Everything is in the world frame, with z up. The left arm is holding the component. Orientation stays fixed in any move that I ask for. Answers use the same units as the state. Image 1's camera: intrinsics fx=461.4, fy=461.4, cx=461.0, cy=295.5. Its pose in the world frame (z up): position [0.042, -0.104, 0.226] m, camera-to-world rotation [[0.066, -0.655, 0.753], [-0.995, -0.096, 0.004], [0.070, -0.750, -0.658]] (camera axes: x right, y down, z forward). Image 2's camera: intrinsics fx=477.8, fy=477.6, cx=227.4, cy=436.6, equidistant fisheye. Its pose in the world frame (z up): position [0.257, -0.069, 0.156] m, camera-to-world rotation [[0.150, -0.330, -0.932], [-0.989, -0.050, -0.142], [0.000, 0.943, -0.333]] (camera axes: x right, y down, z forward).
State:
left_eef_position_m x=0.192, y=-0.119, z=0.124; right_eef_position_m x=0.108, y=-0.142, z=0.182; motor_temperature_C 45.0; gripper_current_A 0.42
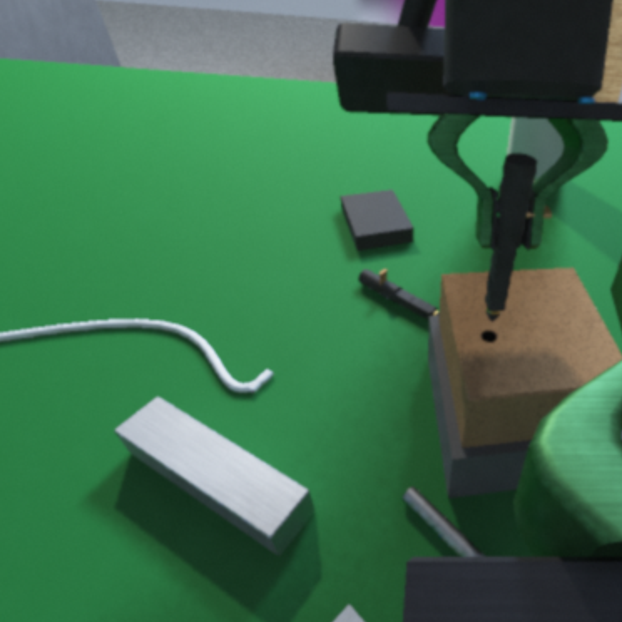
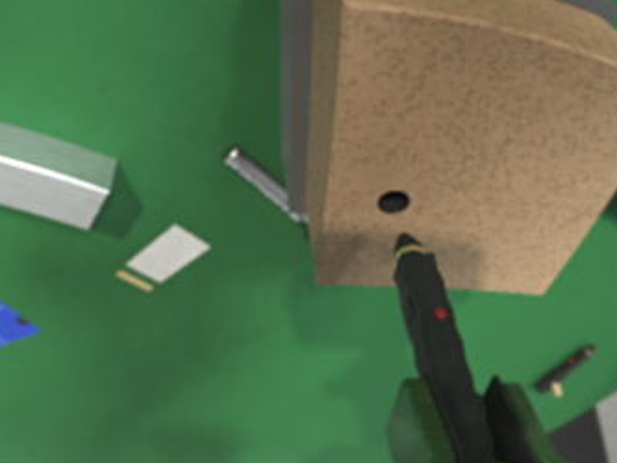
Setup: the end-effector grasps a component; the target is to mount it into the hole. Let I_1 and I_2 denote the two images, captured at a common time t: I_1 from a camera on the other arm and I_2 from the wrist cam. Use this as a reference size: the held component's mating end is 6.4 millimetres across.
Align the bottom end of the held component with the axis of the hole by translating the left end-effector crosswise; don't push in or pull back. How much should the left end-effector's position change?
x=0.000, y=0.000, z=0.000
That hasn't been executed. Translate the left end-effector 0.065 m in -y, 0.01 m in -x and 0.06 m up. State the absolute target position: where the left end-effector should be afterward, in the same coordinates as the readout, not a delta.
x=0.182, y=-0.184, z=0.184
